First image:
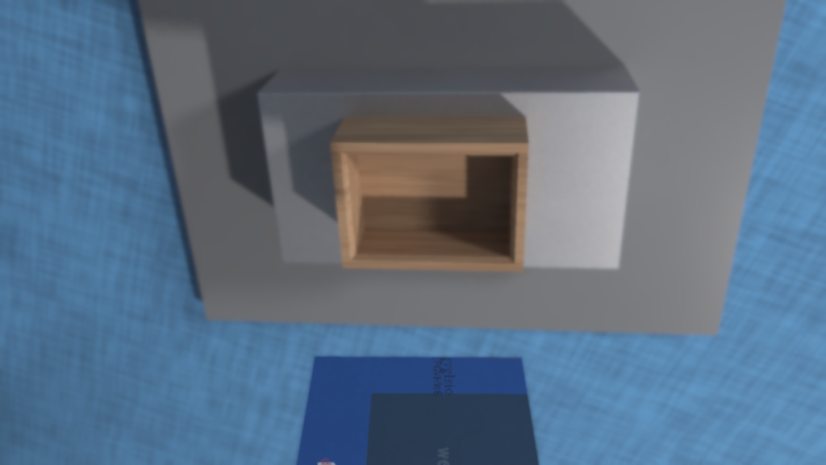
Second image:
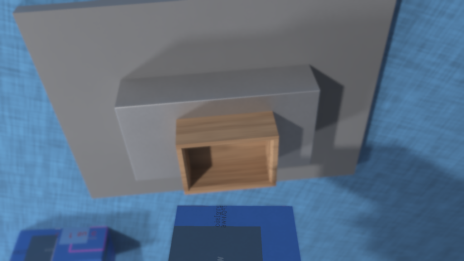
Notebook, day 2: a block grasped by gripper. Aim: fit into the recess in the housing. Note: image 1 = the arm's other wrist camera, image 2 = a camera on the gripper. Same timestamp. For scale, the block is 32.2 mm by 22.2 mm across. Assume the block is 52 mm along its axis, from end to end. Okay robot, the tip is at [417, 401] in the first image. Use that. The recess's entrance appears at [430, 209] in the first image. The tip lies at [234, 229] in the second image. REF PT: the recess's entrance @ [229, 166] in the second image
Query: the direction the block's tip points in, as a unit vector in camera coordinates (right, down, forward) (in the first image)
[0.01, -0.58, 0.82]
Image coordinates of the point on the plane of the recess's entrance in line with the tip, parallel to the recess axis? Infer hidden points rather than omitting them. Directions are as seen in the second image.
[224, 139]
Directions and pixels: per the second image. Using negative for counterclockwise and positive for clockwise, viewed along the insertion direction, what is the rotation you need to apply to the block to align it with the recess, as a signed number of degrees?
-2°
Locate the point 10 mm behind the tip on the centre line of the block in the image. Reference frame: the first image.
[417, 450]
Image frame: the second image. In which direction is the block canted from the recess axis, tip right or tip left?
right
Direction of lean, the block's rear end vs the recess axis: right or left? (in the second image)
left
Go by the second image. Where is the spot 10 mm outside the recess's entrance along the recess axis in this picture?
[231, 186]
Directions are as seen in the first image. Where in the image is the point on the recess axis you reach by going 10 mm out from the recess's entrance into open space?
[425, 232]
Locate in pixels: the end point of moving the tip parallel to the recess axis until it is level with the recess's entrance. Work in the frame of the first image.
[436, 273]
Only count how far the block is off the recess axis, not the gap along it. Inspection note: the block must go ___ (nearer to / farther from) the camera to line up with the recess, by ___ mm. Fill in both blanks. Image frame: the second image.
Farther from, 15 mm
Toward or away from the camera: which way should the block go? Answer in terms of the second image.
Away from the camera
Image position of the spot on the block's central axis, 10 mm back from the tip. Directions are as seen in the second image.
[234, 257]
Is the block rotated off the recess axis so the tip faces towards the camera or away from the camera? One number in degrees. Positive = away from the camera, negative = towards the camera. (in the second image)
+7
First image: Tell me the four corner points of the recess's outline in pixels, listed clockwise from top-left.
[345, 156], [513, 157], [510, 259], [354, 256]
